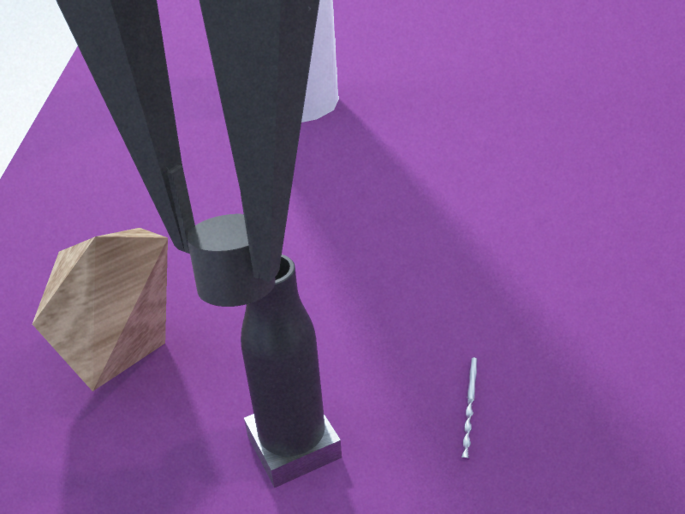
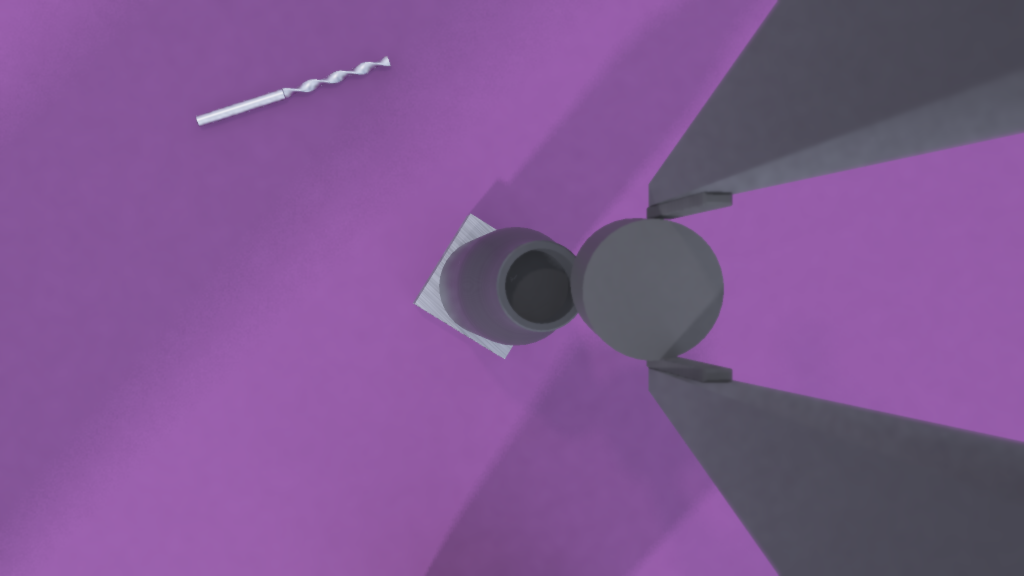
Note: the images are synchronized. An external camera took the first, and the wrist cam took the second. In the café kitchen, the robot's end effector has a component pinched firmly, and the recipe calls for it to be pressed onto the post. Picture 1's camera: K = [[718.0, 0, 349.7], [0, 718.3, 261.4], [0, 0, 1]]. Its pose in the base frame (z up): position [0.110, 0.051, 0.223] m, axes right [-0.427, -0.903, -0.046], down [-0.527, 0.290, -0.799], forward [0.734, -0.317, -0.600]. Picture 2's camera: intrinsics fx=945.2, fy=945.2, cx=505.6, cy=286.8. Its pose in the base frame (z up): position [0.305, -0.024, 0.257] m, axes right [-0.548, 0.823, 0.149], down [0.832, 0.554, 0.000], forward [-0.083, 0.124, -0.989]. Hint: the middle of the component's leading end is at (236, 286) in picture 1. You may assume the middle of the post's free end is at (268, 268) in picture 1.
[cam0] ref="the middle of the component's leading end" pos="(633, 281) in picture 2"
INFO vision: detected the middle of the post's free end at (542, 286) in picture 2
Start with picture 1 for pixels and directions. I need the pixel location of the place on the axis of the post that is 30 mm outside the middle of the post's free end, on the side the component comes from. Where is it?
(256, 186)
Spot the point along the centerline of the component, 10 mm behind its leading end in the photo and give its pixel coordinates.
(232, 256)
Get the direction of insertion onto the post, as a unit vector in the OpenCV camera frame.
[0.05, 0.80, 0.60]
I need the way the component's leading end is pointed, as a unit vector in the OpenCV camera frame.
[0.06, 0.87, 0.49]
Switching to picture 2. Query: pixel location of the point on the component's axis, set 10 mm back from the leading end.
(644, 286)
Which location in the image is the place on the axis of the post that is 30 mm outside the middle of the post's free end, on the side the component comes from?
(579, 285)
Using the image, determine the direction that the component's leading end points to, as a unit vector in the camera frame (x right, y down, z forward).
[-0.04, -0.08, 1.00]
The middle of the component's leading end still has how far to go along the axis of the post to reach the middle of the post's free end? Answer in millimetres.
4.4 mm
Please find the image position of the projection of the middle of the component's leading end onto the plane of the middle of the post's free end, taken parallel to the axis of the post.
(626, 282)
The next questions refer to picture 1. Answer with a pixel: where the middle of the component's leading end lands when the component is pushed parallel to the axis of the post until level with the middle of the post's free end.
(238, 297)
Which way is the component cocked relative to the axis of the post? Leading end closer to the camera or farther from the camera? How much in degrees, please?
8 deg closer
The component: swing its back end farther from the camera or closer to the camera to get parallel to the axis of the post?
Closer
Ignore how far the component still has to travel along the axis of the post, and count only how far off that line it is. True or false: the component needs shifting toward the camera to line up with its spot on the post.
False
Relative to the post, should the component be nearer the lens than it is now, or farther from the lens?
Farther
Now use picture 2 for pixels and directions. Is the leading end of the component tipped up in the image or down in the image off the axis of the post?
Up
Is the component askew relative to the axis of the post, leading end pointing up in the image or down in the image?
Up
